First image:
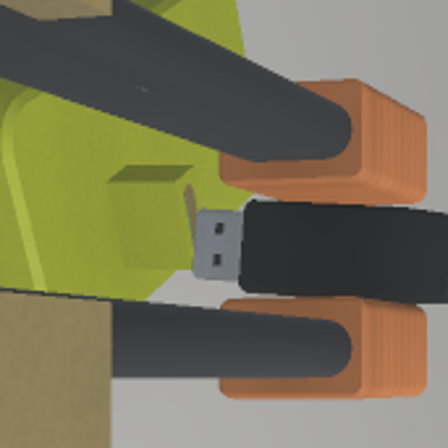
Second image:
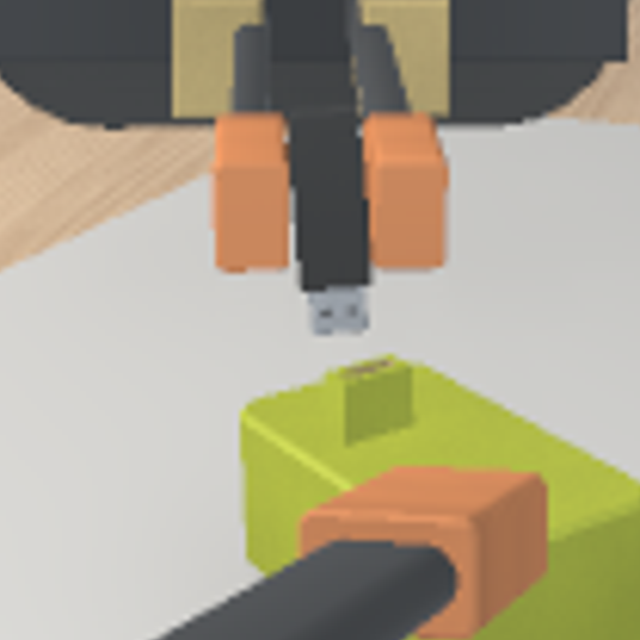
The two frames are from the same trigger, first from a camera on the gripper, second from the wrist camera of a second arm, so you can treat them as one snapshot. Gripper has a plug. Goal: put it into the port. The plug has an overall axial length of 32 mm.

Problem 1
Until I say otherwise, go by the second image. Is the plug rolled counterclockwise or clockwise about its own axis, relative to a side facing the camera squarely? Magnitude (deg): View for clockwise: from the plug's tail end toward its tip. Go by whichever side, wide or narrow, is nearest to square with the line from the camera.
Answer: Unclear from this view: probably between 20° clockwise and 30° counterclockwise. A closer look or another angle would help.
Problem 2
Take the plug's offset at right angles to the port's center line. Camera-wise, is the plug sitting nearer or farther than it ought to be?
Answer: farther
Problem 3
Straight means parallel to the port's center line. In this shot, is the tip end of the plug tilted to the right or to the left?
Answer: It's tilted to the right.
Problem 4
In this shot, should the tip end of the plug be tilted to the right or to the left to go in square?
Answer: It should be tilted to the left.
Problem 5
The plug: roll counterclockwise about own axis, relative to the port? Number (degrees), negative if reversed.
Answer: -28
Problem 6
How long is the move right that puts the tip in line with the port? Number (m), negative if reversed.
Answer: 0.0038
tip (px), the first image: (198, 243)
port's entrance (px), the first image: (193, 217)
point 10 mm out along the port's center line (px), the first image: (268, 218)
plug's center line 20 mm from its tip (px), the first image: (353, 253)
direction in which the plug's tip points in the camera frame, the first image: [-0.93, -0.08, 0.37]
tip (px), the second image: (340, 331)
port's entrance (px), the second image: (368, 368)
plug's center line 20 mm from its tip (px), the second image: (329, 196)
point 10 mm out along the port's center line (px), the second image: (365, 302)
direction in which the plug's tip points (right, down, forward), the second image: [0.06, 0.98, 0.21]
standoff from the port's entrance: 0.0037 m
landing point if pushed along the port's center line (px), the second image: (341, 355)
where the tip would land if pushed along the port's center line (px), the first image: (170, 243)
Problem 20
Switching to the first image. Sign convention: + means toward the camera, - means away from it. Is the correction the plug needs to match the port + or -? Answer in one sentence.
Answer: The correction is -.
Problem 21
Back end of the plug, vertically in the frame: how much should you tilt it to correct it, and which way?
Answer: 2°, up
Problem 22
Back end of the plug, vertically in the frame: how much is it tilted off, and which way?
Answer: 2°, down
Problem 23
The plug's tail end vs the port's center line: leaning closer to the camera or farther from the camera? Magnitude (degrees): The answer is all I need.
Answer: 3° closer
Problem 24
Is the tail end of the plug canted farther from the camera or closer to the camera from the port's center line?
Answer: closer
